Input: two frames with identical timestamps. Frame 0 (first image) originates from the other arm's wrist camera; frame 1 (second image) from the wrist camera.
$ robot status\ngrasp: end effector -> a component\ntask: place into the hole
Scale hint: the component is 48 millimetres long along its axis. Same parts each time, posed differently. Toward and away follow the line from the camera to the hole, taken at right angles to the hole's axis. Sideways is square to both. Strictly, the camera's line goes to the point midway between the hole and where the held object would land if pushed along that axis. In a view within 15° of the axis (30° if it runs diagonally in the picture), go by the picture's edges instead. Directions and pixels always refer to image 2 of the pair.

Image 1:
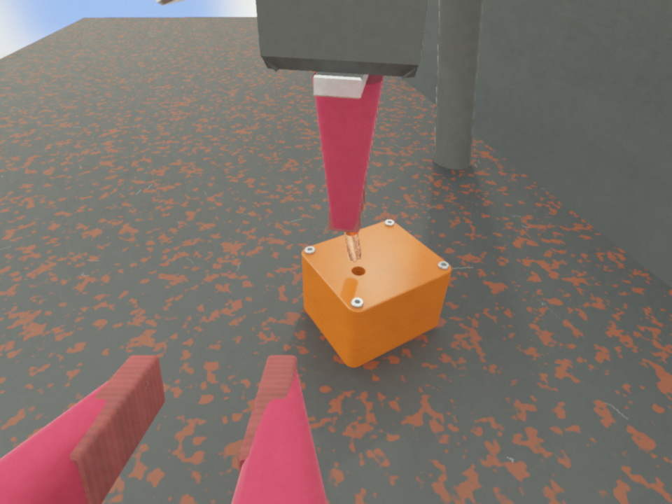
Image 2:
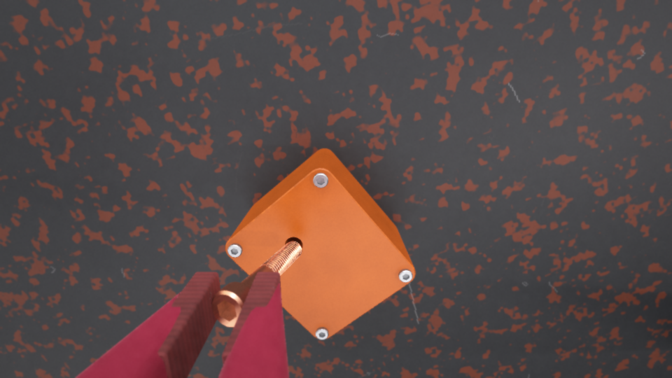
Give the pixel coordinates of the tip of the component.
(294, 249)

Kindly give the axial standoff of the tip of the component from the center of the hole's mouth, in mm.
9.2

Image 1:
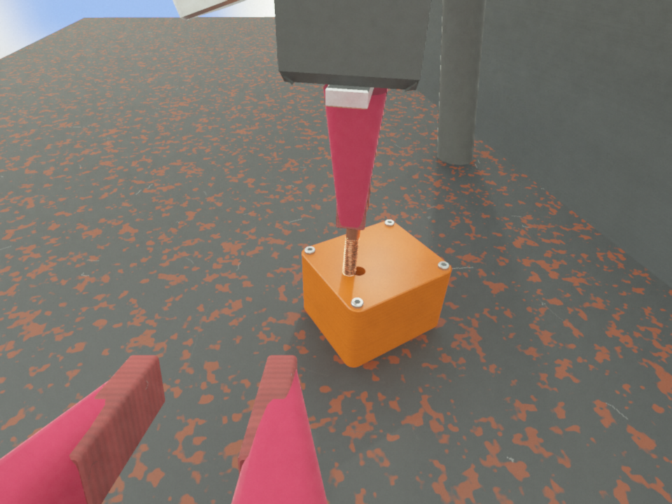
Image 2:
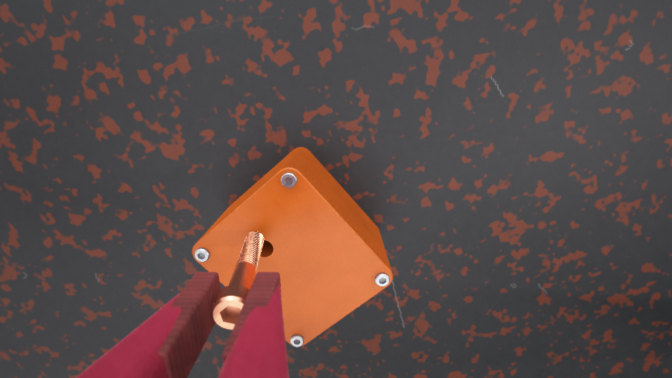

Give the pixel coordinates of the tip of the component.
(255, 238)

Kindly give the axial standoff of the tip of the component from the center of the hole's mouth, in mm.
0.5

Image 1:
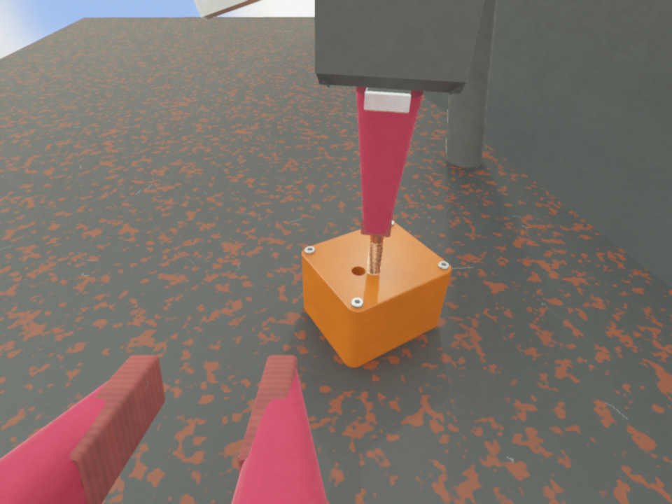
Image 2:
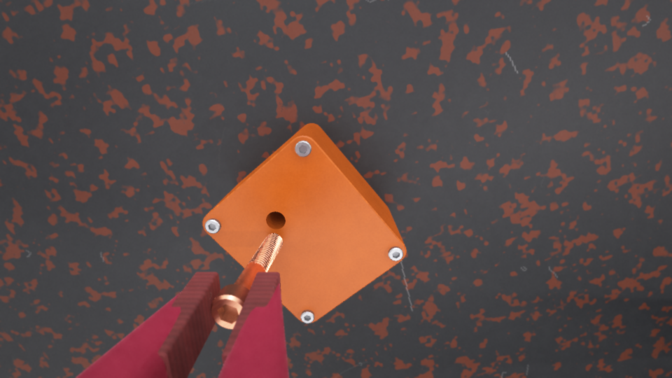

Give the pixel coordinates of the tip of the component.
(274, 240)

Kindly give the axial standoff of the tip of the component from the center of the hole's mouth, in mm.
2.0

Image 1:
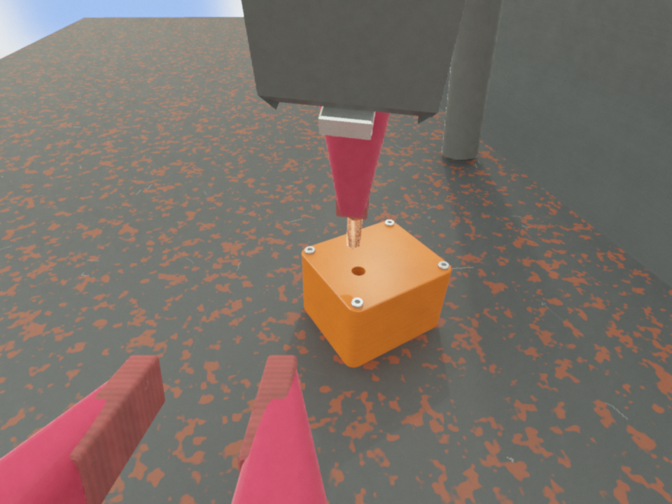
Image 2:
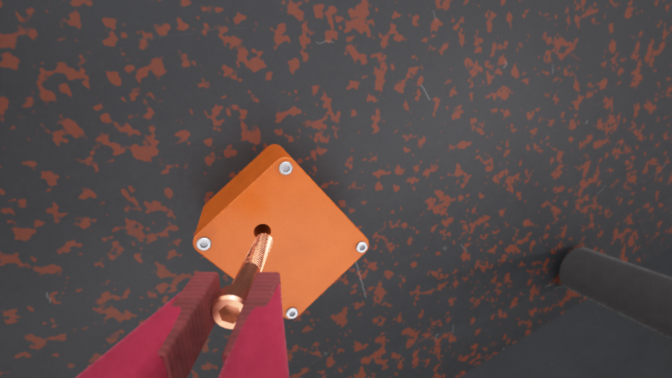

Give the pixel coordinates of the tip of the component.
(264, 240)

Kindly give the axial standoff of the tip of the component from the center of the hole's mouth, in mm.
19.8

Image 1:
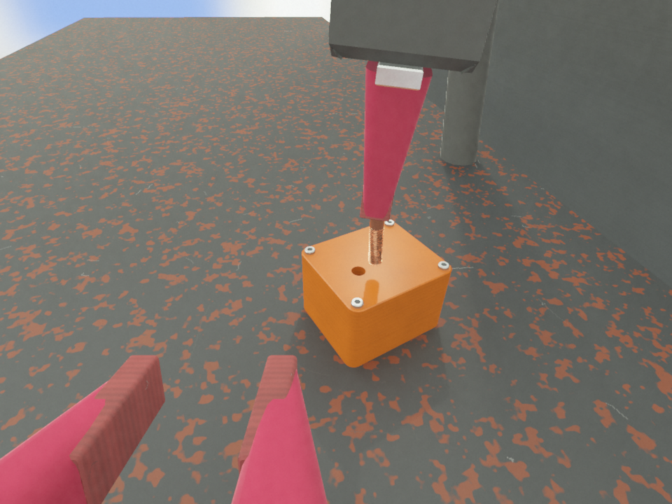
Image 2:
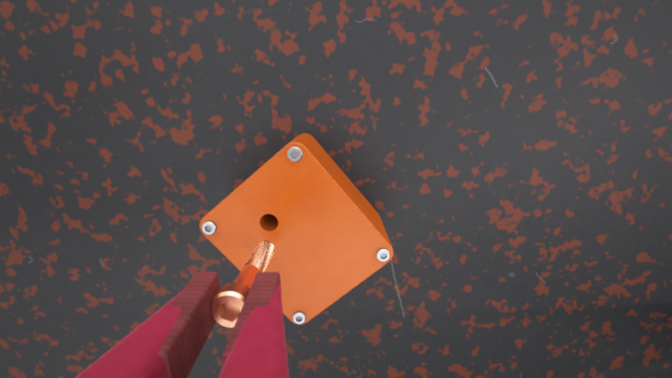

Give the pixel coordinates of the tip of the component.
(266, 248)

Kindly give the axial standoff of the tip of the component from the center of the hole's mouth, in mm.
8.4

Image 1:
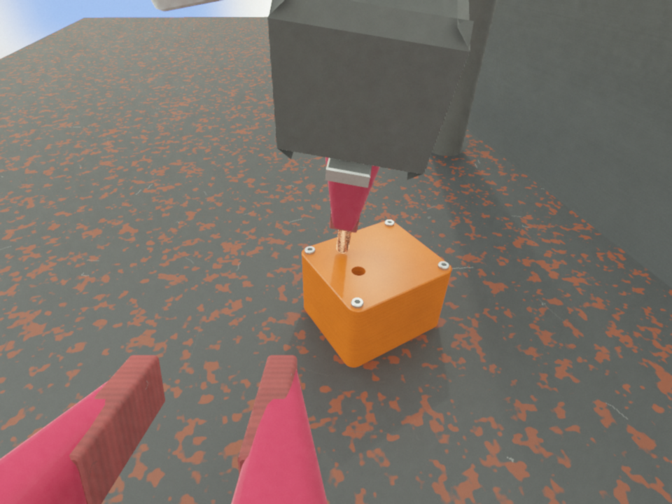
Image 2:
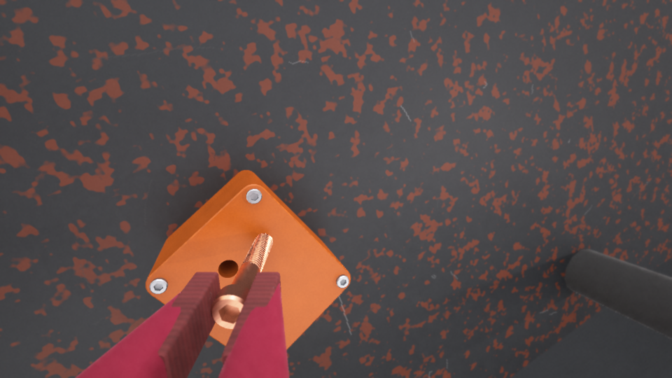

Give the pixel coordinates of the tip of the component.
(264, 240)

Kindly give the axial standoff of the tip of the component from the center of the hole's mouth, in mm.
3.1
